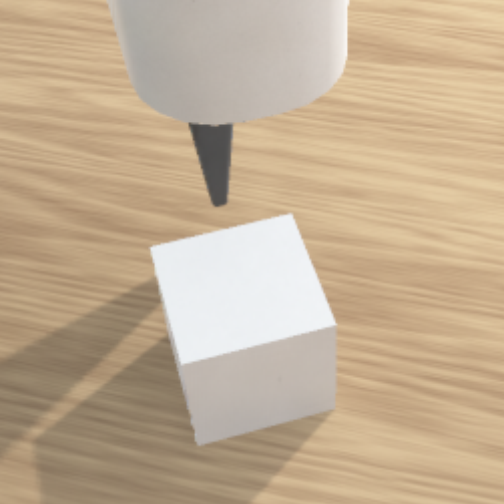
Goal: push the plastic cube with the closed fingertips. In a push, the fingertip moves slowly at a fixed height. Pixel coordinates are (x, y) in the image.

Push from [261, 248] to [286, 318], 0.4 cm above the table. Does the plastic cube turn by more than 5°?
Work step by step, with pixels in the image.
In the image, it goes mostly down.
The center of mass is at [244, 329]. Projected to the push's height, it's at [248, 362].
The push's line passes right of the center of mass.
Pushing down, right of the center of mass, turns it clockwise.
Answer: Yes
